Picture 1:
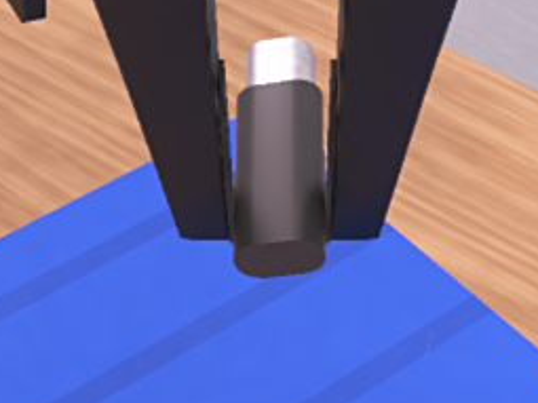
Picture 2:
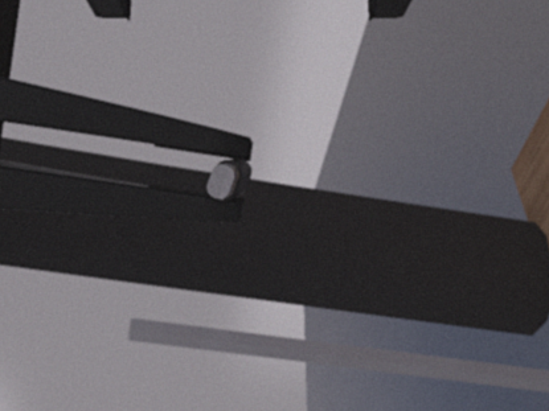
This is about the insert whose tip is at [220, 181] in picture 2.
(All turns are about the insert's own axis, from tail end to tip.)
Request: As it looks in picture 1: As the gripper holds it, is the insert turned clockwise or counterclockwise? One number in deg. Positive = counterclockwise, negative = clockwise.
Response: 12
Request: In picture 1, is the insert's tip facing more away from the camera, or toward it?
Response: Away
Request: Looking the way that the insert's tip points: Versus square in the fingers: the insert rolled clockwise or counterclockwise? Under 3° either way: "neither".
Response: Counterclockwise
